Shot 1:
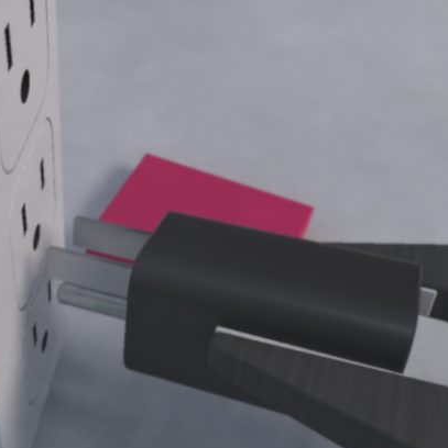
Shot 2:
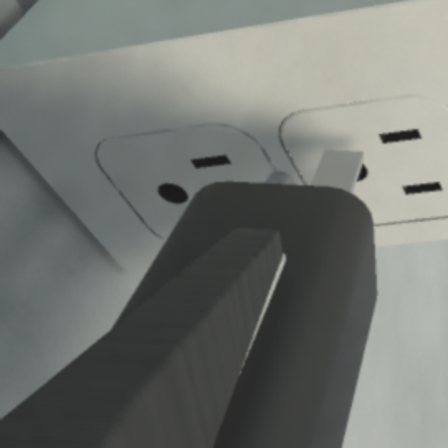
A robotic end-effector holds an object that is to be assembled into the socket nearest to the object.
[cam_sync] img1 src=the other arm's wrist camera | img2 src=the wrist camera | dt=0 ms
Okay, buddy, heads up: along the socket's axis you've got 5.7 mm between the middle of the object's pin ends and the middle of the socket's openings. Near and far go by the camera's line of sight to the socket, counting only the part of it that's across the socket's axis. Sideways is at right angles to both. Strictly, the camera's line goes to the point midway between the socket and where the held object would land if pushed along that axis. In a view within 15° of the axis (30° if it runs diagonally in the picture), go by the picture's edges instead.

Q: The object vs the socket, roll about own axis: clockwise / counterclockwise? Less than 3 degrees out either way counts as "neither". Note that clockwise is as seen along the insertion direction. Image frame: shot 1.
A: Clockwise
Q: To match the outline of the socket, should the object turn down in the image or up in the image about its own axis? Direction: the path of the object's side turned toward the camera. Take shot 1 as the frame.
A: Down
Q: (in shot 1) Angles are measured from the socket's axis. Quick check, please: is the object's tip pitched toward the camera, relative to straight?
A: No
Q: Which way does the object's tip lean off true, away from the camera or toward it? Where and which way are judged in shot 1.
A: Away
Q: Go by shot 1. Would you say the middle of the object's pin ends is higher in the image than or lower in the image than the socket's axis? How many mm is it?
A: 9 mm lower
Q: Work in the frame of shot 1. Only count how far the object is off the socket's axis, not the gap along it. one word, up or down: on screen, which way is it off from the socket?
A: down
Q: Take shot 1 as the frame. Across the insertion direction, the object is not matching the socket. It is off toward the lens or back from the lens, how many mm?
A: Back from the lens, 5 mm.
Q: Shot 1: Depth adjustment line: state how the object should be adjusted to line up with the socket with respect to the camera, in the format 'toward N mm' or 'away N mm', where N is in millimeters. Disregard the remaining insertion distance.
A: toward 5 mm
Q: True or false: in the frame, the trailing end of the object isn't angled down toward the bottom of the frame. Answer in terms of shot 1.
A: False
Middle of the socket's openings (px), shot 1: x=35, y=216
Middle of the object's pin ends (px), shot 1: x=60, y=267
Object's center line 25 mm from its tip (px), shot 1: x=181, y=297
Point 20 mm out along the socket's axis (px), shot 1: x=137, y=232
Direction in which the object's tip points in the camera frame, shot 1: [-0.92, -0.24, 0.32]
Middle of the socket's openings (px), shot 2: x=383, y=166
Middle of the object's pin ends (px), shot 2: x=316, y=182
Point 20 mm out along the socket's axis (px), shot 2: x=360, y=255
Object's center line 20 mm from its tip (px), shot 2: x=285, y=260
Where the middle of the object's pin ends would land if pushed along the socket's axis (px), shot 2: x=324, y=159
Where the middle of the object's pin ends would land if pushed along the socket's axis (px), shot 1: x=33, y=262
